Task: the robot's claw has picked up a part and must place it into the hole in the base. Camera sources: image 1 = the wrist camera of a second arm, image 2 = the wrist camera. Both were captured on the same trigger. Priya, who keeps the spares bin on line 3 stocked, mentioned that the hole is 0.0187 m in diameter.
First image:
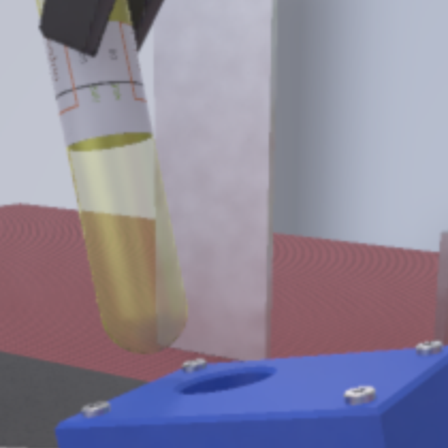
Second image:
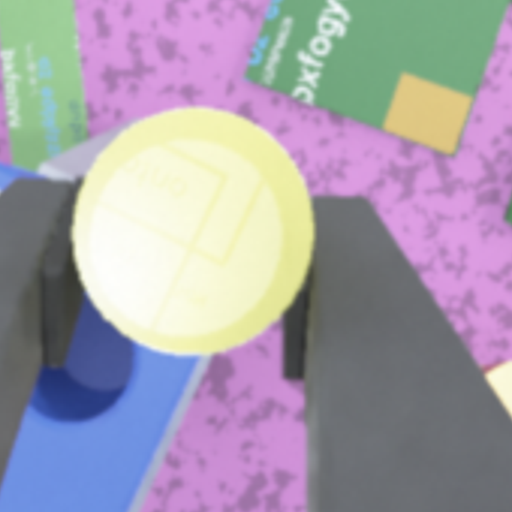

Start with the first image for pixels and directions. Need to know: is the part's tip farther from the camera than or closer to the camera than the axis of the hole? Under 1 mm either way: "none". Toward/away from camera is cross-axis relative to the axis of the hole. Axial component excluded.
Farther
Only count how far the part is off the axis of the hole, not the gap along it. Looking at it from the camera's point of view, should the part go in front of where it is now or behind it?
front
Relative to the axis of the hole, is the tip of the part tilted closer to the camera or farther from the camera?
Closer
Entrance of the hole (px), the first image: (225, 379)
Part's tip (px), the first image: (152, 352)
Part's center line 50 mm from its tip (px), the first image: (105, 116)
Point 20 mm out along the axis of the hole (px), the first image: (206, 279)
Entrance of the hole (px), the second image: (72, 358)
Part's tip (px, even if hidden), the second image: (175, 247)
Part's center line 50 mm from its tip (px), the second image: (182, 239)
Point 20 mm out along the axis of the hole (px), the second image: (49, 374)
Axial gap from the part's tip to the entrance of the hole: 0.5 cm
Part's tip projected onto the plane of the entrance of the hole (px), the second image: (177, 247)
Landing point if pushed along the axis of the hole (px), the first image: (157, 376)
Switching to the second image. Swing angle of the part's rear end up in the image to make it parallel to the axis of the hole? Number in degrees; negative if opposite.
-1
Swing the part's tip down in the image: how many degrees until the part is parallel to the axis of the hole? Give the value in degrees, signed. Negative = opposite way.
-1
